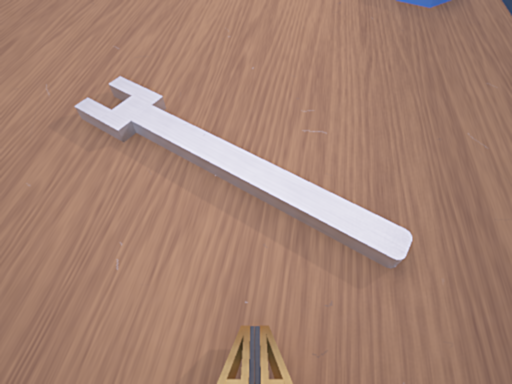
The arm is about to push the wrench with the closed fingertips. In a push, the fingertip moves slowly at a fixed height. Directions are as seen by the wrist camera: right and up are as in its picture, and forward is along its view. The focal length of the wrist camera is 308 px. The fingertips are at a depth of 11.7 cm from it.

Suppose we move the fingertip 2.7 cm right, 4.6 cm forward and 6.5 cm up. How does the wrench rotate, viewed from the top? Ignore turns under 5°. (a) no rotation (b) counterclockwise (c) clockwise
b
